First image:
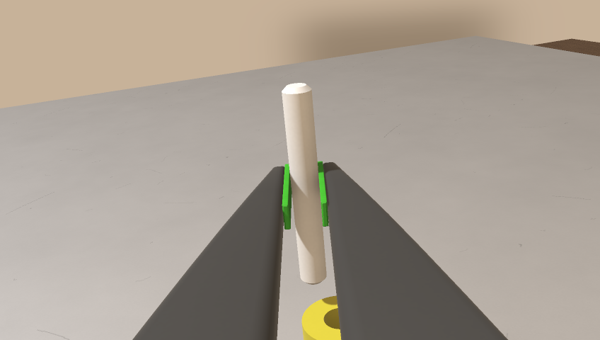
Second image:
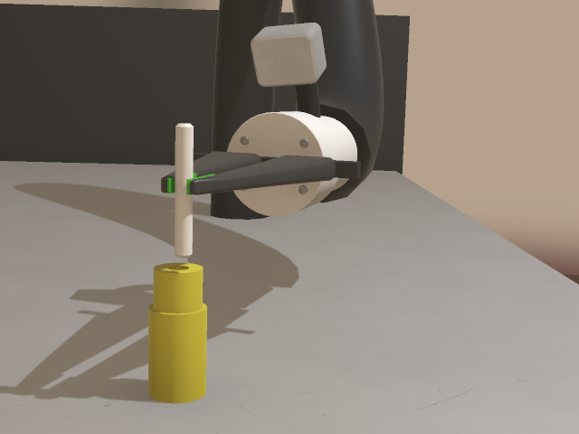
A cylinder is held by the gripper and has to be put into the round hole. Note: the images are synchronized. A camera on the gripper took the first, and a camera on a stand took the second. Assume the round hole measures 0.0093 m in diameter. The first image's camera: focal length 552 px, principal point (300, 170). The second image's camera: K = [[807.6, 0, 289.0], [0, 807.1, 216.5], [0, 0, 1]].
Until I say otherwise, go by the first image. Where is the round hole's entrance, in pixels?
(340, 318)
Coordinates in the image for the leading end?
(313, 279)
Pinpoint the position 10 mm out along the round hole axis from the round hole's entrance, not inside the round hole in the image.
(338, 286)
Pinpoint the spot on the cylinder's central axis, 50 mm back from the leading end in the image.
(298, 105)
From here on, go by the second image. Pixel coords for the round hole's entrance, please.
(178, 267)
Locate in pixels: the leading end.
(183, 256)
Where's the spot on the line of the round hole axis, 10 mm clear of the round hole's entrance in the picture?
(178, 244)
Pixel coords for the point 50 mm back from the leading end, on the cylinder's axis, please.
(184, 136)
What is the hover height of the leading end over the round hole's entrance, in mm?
7.0 mm
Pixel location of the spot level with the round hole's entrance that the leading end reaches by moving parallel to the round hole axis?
(183, 273)
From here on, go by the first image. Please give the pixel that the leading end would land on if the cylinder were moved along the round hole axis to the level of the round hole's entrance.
(315, 300)
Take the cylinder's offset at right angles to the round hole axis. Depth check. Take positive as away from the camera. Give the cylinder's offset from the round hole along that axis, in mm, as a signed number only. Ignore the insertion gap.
+8.8
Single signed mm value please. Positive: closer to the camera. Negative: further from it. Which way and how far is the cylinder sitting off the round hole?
-8.8
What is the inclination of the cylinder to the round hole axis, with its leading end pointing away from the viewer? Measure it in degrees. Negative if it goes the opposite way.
0
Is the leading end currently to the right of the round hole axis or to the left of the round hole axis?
Left
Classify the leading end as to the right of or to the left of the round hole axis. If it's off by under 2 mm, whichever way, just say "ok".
Left
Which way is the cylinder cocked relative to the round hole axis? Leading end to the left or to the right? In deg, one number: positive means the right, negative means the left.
0
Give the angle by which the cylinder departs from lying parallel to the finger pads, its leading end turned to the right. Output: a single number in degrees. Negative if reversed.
0
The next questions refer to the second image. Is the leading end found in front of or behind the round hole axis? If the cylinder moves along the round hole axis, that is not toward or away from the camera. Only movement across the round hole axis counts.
In front
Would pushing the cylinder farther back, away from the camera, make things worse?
No
